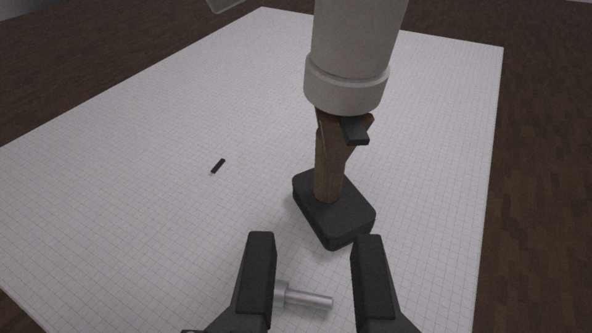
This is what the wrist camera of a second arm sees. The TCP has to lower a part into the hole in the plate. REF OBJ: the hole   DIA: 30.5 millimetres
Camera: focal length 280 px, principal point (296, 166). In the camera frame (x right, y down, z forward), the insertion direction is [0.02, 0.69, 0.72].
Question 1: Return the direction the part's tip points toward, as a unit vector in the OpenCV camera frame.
[0.02, 0.69, 0.72]
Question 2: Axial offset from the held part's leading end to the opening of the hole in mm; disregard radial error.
2.0 mm
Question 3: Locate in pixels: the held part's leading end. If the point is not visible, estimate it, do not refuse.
(327, 191)
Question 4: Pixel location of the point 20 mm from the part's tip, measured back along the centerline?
(328, 180)
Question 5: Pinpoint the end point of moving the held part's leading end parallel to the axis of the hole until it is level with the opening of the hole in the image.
(327, 193)
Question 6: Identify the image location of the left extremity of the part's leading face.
(313, 190)
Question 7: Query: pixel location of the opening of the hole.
(327, 193)
